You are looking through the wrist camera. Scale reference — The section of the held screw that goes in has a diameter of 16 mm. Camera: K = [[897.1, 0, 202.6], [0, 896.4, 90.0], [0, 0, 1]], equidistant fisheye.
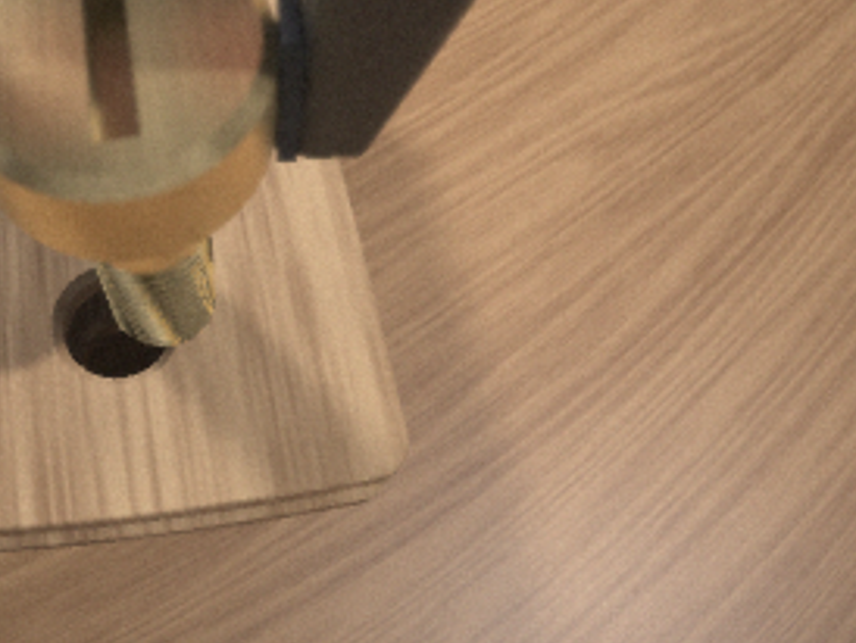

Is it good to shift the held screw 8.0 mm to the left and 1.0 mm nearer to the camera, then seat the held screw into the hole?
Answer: Yes. It's already straight, so go ahead.

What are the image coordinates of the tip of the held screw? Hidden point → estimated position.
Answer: x=164, y=299

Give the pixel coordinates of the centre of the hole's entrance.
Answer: x=115, y=322

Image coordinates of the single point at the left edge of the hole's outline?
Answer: x=61, y=336

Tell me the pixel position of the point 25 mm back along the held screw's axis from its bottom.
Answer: x=148, y=232

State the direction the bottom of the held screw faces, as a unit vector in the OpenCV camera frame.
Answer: [0.04, 0.55, 0.83]

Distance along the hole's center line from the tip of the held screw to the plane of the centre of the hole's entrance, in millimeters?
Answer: 1.5 mm

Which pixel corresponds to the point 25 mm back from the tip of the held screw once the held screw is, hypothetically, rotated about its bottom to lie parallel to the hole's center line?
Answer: x=149, y=226
